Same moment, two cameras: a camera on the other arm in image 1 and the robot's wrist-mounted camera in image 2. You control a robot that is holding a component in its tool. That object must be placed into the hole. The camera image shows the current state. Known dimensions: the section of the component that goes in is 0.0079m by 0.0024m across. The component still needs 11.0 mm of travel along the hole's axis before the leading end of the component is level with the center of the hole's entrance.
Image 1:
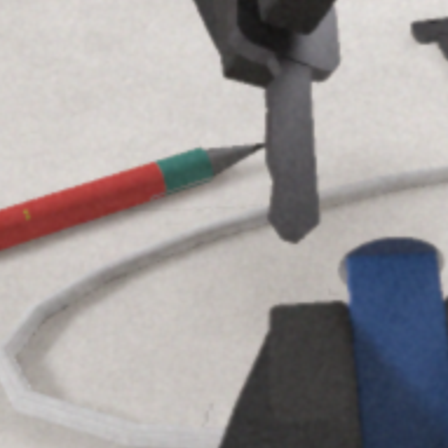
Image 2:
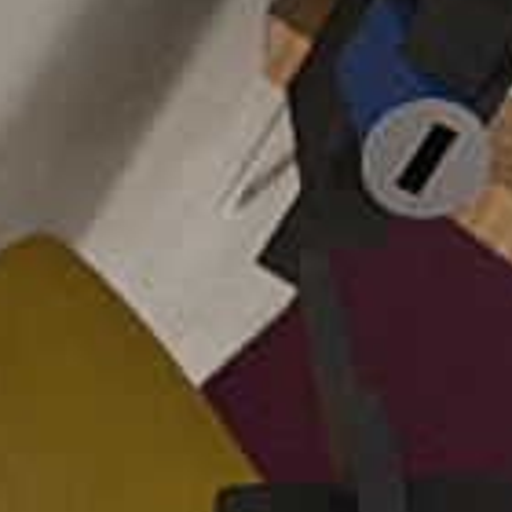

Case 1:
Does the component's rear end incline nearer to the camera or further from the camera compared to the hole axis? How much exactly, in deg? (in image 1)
0 deg

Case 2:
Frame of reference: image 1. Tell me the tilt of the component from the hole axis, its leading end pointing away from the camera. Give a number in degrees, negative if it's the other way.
0

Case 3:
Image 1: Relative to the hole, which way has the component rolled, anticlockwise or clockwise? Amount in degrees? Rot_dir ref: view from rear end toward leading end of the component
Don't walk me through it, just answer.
Anticlockwise, 32 deg

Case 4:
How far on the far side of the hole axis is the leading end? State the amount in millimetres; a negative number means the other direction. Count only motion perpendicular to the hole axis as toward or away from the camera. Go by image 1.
8

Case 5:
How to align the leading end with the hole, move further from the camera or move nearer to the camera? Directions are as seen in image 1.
Nearer

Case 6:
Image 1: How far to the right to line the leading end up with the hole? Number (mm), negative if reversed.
13

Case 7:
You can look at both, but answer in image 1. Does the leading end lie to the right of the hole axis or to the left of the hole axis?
Left

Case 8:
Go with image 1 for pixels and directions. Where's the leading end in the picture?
[292, 238]

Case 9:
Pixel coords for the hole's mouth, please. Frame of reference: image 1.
[391, 267]

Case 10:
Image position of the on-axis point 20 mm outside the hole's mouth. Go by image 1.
[377, 146]

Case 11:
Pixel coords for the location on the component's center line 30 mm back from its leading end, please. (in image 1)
[286, 81]

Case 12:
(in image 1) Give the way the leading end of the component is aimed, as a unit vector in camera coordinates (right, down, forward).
[0.08, 0.73, -0.67]

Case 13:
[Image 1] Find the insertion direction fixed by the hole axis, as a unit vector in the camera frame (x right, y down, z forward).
[0.08, 0.73, -0.67]

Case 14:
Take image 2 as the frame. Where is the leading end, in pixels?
[310, 273]

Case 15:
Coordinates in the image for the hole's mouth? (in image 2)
[426, 159]

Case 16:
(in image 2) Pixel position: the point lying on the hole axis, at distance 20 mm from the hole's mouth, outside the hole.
[461, 248]

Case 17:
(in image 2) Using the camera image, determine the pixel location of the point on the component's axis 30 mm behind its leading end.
[348, 446]

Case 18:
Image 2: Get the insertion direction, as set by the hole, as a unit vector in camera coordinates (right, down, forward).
[-0.11, -0.39, 0.92]

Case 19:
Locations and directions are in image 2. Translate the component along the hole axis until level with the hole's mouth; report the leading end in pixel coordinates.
[300, 222]

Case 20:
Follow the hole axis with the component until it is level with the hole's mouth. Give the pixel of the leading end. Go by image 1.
[295, 306]

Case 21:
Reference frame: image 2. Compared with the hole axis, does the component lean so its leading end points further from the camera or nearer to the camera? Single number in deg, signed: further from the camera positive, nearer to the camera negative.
0
